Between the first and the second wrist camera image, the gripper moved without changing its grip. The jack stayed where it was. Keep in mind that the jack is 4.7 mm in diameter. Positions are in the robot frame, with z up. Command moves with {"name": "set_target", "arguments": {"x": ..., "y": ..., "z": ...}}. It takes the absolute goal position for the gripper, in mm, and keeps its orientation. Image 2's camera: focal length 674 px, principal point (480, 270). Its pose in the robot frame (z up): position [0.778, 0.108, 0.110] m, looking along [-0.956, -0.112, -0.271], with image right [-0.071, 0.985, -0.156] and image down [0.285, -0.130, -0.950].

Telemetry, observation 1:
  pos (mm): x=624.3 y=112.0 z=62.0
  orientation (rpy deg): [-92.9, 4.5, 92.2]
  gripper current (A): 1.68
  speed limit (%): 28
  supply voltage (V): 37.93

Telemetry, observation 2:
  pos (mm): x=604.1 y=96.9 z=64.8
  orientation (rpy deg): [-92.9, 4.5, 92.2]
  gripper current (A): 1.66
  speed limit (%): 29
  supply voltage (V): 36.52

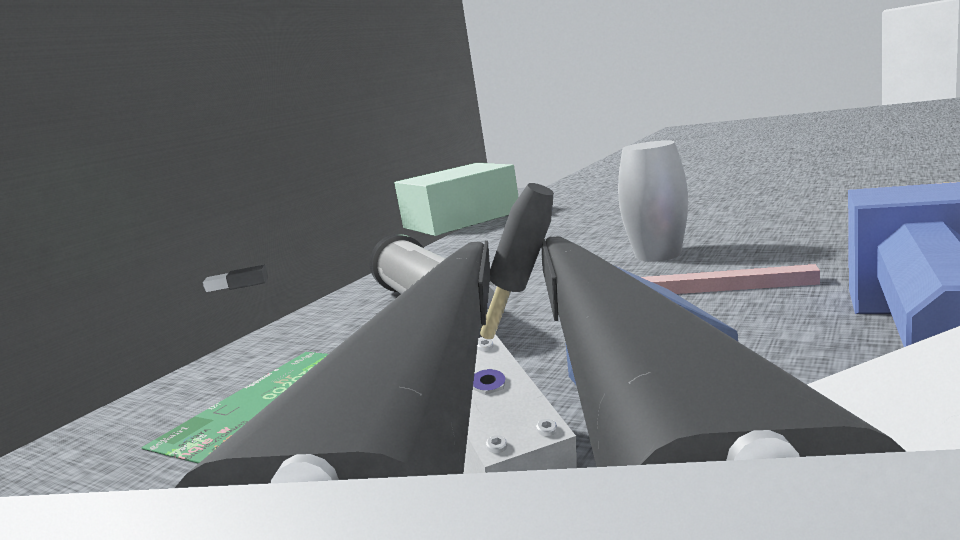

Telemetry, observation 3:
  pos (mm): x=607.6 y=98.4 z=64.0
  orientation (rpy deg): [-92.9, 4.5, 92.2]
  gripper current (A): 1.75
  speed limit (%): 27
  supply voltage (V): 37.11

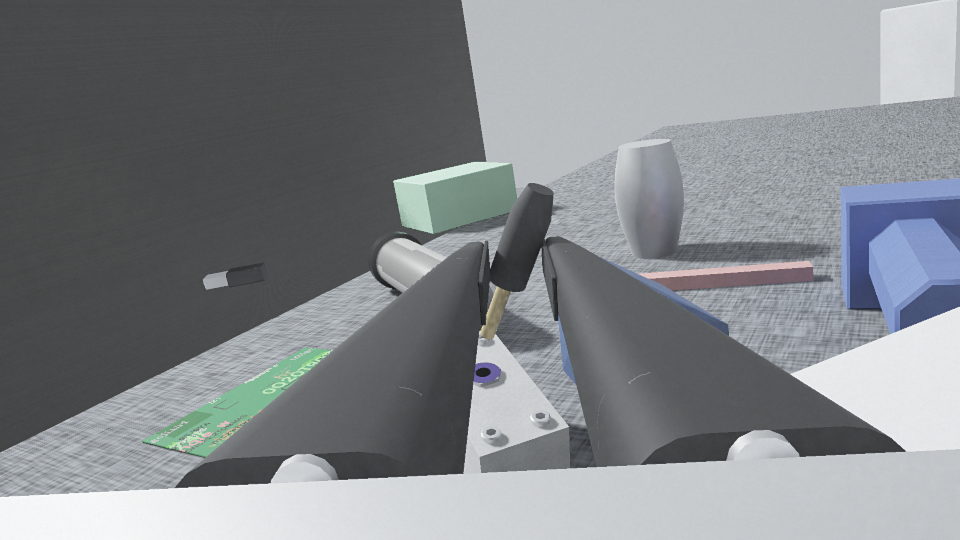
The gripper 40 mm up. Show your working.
Now at x=607.6 y=98.4 z=64.0
Move by x=0.0 y=0.0 z=40.0
x: 607.6 + 0.0 = 607.6
y: 98.4 + 0.0 = 98.4
z: 64.0 + 40.0 = 104.0
Answer: {"name": "set_target", "arguments": {"x": 607.6, "y": 98.4, "z": 104.0}}

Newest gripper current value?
1.75 A
